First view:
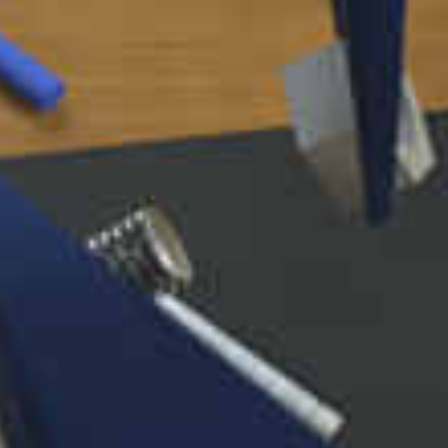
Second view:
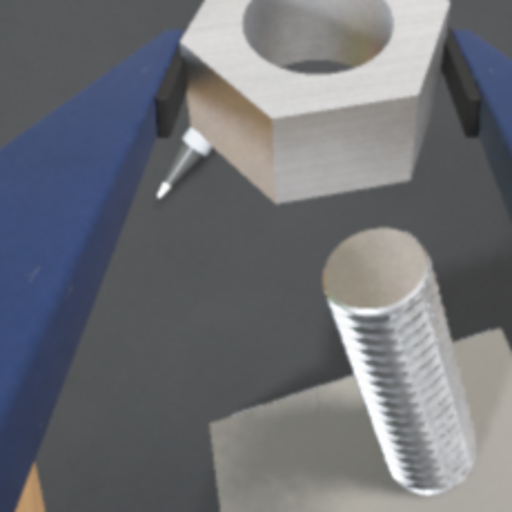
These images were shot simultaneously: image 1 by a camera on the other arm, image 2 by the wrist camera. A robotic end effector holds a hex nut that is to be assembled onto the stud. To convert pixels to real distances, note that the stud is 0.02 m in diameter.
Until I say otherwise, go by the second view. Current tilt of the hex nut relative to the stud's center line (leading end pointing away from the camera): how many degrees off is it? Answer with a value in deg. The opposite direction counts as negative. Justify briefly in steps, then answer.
Leading end at (318, 108)
10 mm back along its center line: (318, 58)
If it were straight, that would be at (301, 55)
The difference has a component of 6.7 px closer to the camera
At about 4.2 px/mm, that's 6.7 / 4.2 = 1.6 mm
Its back end leans asin(1.6 / 10) = 9° that way, so its leading end points farther from the camera
=> 9
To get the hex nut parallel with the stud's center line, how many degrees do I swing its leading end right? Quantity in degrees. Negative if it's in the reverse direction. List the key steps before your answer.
Leading end at (318, 108)
10 mm back along its center line: (318, 58)
If it were straight, that would be at (301, 55)
The difference has a component of 14.8 px right
At about 7.18 px/mm, that's 14.8 / 7.18 = 2.1 mm
Its back end leans asin(2.1 / 10) = 12° that way, so its leading end points left
=> 12
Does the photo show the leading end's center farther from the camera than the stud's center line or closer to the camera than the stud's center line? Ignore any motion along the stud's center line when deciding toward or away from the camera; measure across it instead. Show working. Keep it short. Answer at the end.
The second view: leading end at (318, 108), stud at (374, 267)
The first view: leading end at (324, 132), stud at (170, 243)
Let g be the gap along the axis, d the offset away from the second view's camera, and s the offset to the right in the second view
s ≈ -1.1 mm
In the second view it looks 24.0 mm out along the axis: 0.67 g + 0.75 d = 24.0
In the first view it looks 40.2 mm out along the axis: 0.97 g + 0.23 d - 0.12 s = 40.2
Solving: g = 42.8 mm, d = -6.2 mm
=> closer
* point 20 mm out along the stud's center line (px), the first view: (246, 199)
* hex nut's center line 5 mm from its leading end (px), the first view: (344, 123)
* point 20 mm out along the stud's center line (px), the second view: (350, 187)
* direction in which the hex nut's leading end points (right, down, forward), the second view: [0.00, 0.72, 0.69]
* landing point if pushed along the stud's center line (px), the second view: (376, 295)
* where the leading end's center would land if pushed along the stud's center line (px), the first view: (156, 231)
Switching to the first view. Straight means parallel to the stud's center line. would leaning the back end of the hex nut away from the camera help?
yes
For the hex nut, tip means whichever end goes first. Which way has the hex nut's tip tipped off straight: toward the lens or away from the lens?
Away from the lens, by 14°.
